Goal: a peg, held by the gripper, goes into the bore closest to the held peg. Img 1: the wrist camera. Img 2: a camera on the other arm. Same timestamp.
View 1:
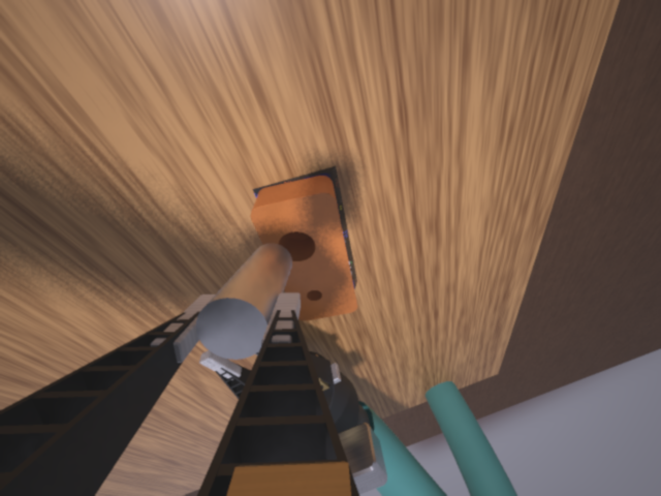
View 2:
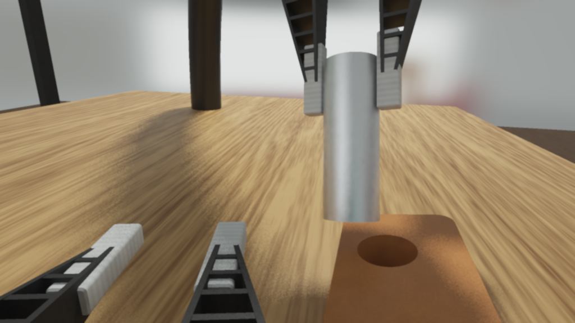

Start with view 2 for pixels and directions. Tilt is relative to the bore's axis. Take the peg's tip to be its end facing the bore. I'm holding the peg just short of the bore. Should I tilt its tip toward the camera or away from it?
Away from the camera.
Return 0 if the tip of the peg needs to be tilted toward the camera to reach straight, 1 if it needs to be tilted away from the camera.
1
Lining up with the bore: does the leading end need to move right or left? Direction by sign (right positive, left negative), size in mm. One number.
15
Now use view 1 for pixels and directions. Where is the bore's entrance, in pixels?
[296, 247]
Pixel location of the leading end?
[272, 262]
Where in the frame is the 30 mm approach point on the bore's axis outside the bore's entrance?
[295, 277]
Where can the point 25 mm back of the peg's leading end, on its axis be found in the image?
[263, 277]
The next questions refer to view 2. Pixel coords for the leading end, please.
[350, 218]
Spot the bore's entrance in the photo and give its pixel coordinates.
[386, 249]
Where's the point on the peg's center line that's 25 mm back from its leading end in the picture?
[350, 164]
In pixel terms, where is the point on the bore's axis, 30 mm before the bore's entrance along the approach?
[384, 187]
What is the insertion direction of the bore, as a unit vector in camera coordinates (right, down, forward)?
[0.12, 0.95, 0.28]
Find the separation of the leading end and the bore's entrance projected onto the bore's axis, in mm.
14
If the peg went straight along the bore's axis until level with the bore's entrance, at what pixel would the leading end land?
[352, 245]
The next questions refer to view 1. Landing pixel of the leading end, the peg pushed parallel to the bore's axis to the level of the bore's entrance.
[274, 249]
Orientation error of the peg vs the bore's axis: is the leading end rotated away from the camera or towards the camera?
Away
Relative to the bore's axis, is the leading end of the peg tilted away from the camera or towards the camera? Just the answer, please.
Away
